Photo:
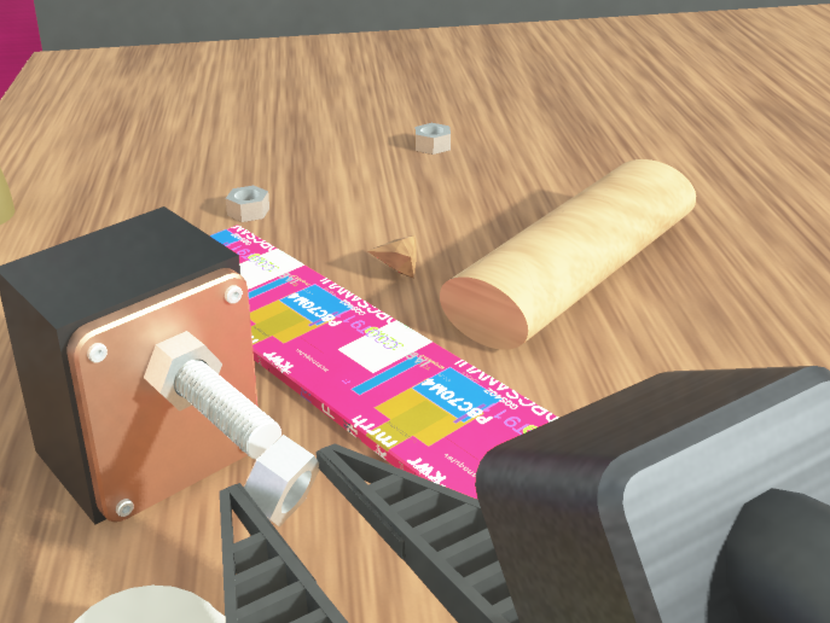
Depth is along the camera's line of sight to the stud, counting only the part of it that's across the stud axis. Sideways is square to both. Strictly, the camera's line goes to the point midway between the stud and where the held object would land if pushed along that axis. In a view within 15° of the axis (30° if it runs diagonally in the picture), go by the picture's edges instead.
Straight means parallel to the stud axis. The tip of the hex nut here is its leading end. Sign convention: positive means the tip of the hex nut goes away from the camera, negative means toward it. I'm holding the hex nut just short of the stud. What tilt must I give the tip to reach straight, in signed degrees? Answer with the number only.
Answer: 21
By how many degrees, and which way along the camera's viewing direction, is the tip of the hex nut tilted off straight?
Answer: 21° toward the camera
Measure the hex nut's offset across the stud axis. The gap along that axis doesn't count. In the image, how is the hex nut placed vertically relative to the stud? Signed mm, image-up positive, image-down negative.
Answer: -5 mm
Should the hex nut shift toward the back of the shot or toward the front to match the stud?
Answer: Toward the back
